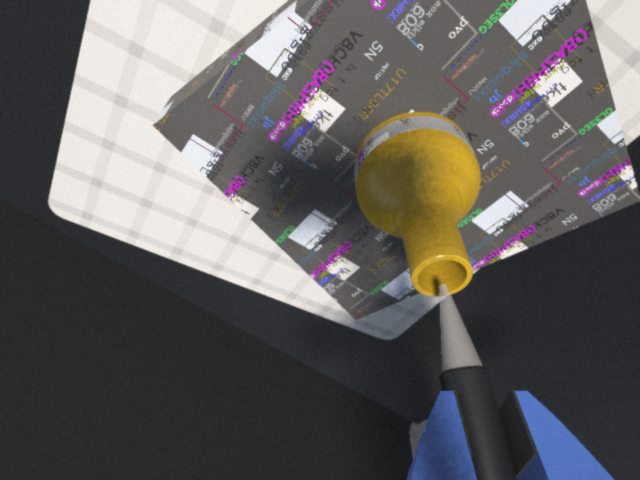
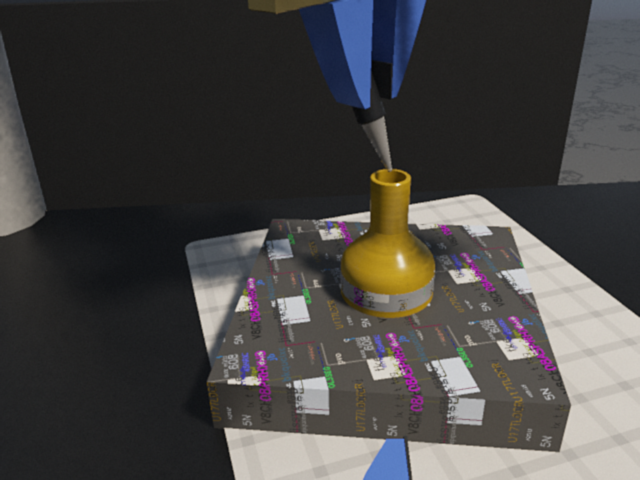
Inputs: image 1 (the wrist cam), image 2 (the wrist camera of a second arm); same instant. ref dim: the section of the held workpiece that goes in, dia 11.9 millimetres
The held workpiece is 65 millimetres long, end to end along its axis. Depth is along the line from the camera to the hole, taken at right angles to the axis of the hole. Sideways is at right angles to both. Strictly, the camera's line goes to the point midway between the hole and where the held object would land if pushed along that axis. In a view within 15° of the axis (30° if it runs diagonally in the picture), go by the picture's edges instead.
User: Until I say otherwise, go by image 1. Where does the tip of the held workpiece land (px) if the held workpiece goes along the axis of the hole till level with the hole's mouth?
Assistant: (441, 278)
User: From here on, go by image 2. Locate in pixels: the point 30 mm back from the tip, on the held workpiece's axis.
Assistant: (370, 115)
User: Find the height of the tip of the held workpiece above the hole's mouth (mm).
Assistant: 2.9 mm
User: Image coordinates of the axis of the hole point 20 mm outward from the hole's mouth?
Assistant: (391, 139)
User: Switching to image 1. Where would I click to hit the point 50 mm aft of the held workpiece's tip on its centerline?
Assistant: (481, 452)
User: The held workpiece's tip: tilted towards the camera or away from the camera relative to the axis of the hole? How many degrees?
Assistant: Towards, 22°
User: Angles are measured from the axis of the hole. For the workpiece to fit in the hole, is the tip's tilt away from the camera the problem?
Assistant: No
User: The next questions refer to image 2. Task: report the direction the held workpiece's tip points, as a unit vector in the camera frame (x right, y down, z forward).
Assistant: [0.35, 0.89, 0.30]
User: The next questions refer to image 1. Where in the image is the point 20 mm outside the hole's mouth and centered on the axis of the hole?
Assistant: (455, 325)
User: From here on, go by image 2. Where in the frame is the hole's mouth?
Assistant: (390, 176)
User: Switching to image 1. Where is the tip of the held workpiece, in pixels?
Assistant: (442, 285)
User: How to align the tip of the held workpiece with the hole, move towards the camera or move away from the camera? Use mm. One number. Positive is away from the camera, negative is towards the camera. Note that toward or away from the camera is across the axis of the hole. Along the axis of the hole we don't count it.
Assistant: -0.6
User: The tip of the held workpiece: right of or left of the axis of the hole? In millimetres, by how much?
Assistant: Left, 0.4 mm
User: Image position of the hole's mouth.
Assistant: (442, 277)
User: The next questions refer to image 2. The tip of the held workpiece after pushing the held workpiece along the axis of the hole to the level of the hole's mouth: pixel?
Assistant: (389, 176)
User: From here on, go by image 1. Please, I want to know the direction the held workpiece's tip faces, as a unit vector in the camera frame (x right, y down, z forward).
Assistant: [-0.09, -0.89, 0.46]
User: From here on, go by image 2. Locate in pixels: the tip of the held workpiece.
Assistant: (389, 170)
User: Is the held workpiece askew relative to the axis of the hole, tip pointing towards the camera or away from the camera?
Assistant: Towards
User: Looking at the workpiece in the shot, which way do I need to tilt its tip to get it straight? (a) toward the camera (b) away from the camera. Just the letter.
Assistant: b
